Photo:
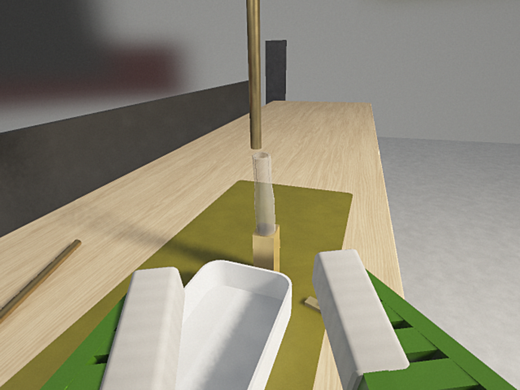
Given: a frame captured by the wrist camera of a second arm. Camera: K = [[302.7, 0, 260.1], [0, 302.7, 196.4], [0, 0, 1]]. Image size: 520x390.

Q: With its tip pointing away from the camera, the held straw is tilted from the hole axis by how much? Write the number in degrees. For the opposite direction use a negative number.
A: -4
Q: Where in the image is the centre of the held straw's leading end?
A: (256, 147)
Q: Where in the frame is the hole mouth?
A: (261, 155)
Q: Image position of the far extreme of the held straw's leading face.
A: (255, 145)
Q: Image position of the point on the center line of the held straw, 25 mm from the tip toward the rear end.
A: (255, 121)
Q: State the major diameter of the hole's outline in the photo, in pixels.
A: 13
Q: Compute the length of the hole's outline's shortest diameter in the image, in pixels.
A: 6
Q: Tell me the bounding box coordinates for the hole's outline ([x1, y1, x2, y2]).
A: [254, 152, 267, 158]
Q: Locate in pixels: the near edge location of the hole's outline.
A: (261, 158)
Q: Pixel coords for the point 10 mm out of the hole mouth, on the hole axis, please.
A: (260, 145)
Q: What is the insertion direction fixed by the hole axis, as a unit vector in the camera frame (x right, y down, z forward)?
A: [0.06, 0.84, 0.54]
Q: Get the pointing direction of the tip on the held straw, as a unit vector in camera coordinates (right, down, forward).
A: [0.01, 0.88, 0.48]
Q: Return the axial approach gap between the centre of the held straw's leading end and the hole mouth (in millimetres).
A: 5.2
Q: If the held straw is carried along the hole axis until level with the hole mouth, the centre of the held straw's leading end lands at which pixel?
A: (256, 152)
